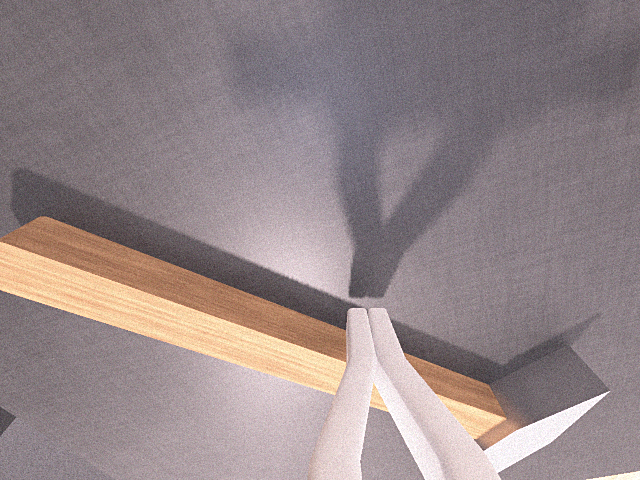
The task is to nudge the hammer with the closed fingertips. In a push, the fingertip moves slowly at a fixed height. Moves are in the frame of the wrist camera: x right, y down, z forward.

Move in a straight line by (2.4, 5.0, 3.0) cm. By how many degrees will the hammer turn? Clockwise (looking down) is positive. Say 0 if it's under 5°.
-25
